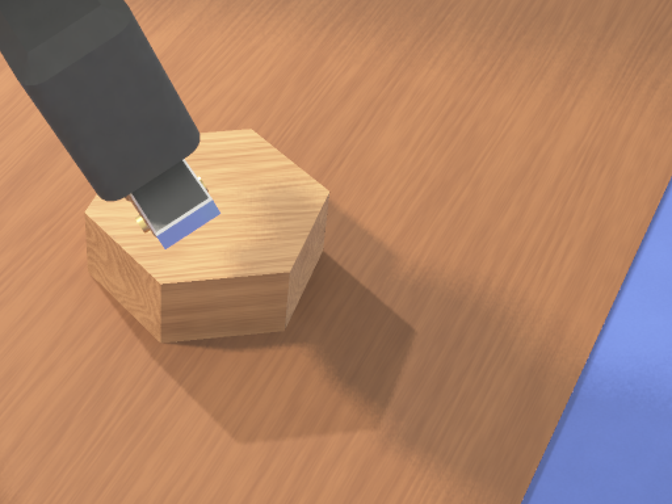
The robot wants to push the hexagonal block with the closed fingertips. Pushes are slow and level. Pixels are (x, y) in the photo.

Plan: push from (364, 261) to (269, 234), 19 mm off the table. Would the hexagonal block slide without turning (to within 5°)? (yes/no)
yes

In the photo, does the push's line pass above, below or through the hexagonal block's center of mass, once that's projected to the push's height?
Through it

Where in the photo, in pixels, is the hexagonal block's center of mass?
(207, 232)

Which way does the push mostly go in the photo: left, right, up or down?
left
